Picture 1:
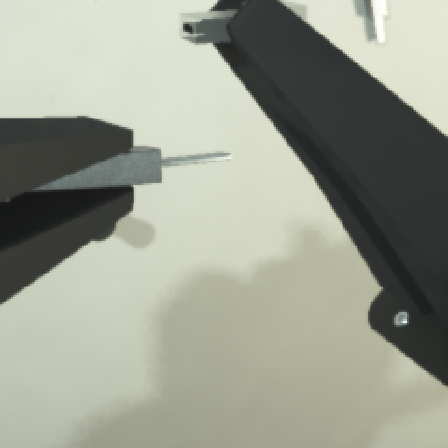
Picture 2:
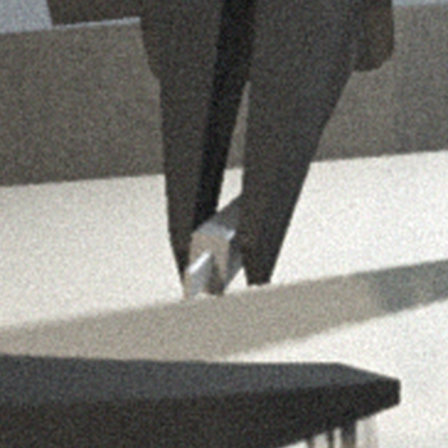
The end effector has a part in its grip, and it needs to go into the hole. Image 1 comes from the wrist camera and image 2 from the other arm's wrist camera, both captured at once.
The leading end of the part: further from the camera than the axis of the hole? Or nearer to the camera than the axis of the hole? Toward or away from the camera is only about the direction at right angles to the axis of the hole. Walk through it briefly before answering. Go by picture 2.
Picture 2: tip at [187, 287], hole at [349, 404]
Picture 1: tip at [226, 155], hole at [187, 28]
Let g be the gap along the axis, d the offset away from picture 2's camera, and s the offset to the right in picture 2
s ≈ -26.0 mm
In picture 2 it looks 14.2 mm out along the axis: 0.39 g - 0.89 d - 0.24 s = 14.2
In picture 1 it looks -5.4 mm out along the axis: 0.92 g + 0.37 d + 0.09 s = -5.4
Solving: g = 0.2 mm, d = -8.8 mm
=> Nearer

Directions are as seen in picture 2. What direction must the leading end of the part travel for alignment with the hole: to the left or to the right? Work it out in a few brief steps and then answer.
Tip at [187, 287], hole at [349, 404]
Gap along the axis ≈ 0.2 mm
Pushed straight in, it lands at [186, 287]
Its miss has a component of 191.6 px to the left
Scale that way ≈ 7.37 px/mm
Offset = 191.6 / 7.37 = 26.0 mm
=> Right

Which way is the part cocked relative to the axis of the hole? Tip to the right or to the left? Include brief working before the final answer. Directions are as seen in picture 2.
Tip at [187, 287]
30 mm back along its center line: [227, 242]
If it were straight, that would be at [221, 240]
The difference has a component of 6.2 px to the right
At about 5.95 px/mm, that's 6.2 / 5.95 = 1.0 mm
Its rear end leans asin(1.0 / 30) = 2° that way, so its tip points to the left
=> Left

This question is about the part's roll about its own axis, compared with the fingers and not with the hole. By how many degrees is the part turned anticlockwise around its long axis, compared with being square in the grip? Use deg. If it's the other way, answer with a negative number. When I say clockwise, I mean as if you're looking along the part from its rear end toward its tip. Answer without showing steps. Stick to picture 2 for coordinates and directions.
14

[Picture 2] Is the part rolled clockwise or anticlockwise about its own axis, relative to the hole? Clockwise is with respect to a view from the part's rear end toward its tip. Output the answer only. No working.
Anticlockwise
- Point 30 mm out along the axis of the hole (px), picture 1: [35, 37]
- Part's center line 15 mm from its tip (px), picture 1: [145, 163]
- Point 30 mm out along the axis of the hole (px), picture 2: [352, 336]
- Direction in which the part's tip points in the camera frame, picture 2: [0.04, 0.07, -1.00]
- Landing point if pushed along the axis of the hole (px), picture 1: [226, 155]
